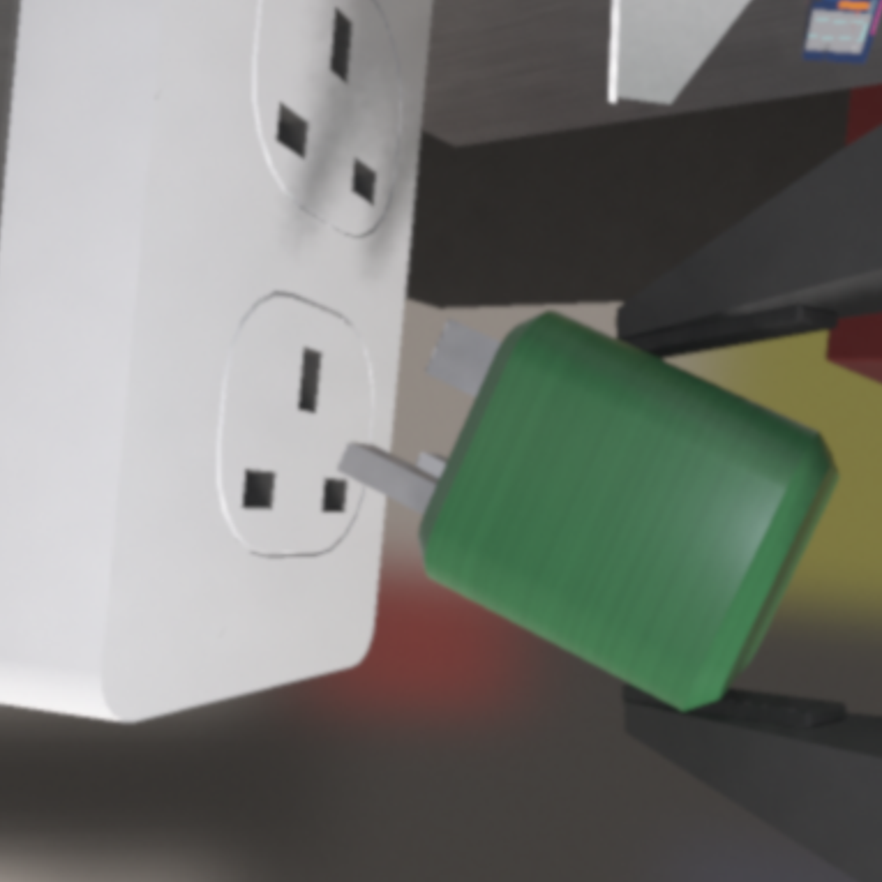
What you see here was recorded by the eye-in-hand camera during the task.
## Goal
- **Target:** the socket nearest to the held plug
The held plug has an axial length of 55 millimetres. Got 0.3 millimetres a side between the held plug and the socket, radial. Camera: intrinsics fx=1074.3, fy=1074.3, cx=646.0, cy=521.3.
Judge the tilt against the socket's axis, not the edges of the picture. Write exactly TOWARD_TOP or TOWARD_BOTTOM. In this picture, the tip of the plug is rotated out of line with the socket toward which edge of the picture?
TOWARD_TOP

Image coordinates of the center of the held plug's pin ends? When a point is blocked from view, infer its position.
(418, 397)

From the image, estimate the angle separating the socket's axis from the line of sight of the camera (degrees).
60.5 degrees

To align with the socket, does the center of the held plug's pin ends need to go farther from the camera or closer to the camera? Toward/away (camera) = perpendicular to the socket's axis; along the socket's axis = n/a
farther

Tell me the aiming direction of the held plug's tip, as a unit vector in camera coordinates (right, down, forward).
[-0.88, -0.43, 0.18]

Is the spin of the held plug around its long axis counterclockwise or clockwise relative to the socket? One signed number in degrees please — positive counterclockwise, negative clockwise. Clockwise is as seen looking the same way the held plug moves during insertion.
1.1

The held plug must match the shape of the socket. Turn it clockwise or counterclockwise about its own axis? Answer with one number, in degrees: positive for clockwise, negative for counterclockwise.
1.1

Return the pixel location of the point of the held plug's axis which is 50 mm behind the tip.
(748, 558)

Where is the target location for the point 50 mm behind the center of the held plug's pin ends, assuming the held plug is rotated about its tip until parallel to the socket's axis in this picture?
(785, 425)
